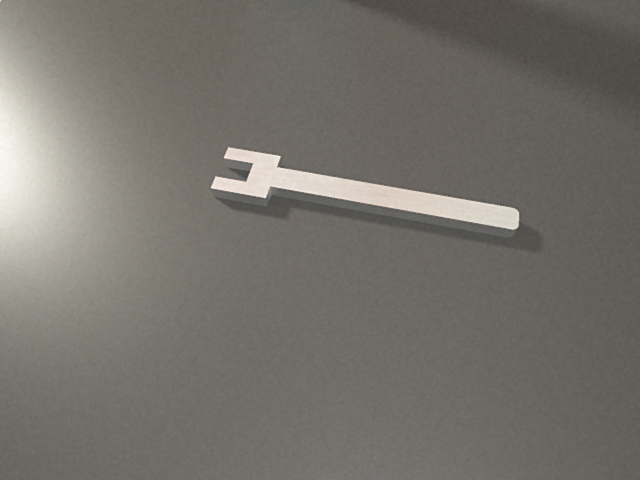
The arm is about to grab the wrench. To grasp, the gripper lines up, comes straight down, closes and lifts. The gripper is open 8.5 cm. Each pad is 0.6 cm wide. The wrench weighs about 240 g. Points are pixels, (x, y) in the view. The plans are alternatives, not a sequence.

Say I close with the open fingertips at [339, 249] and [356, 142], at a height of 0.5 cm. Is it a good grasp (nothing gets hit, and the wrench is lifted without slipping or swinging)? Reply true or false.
true

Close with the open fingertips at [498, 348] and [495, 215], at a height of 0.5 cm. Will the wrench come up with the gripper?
No

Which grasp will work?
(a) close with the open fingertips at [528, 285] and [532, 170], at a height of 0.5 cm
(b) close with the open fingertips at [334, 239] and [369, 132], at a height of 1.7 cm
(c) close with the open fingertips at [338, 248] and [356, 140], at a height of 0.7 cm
(c)

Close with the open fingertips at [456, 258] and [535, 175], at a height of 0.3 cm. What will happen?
It swings in the fingers, since they grip too far from its center of mass.

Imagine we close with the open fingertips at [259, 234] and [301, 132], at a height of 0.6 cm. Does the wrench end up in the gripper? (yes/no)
yes

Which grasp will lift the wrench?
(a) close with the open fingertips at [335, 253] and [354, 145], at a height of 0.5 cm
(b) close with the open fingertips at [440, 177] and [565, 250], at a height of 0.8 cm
(a)
